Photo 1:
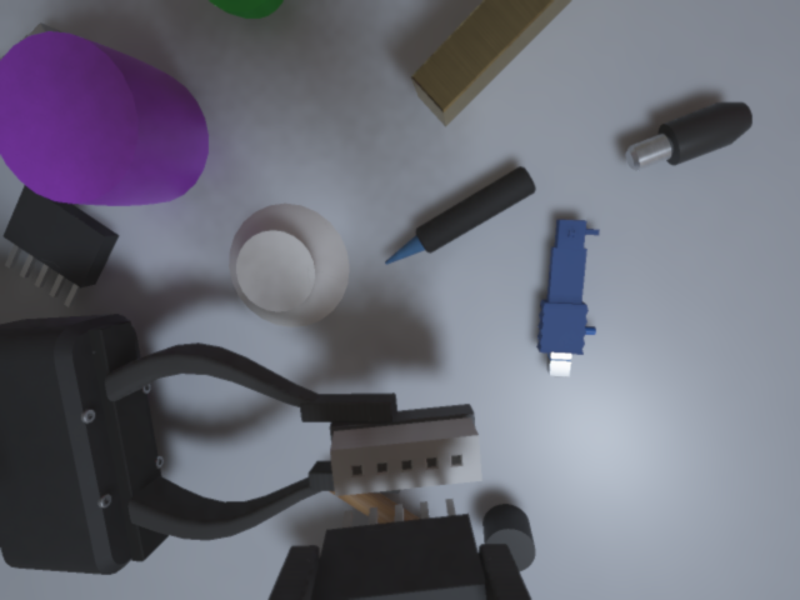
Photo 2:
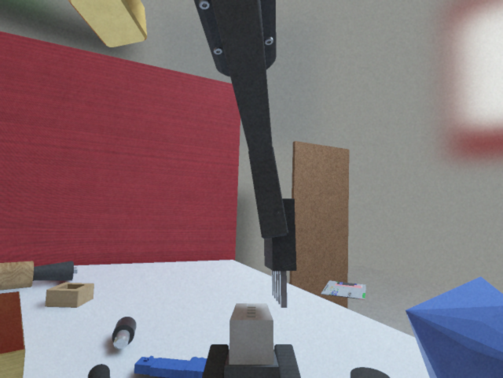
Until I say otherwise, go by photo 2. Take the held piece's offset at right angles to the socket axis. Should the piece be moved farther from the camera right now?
Yes

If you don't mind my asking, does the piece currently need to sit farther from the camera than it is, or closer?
farther

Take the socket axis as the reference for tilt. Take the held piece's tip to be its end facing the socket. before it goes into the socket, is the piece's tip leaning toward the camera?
no

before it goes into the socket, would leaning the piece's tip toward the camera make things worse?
no

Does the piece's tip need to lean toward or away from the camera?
It needs to lean toward the camera.

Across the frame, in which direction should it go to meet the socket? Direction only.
left
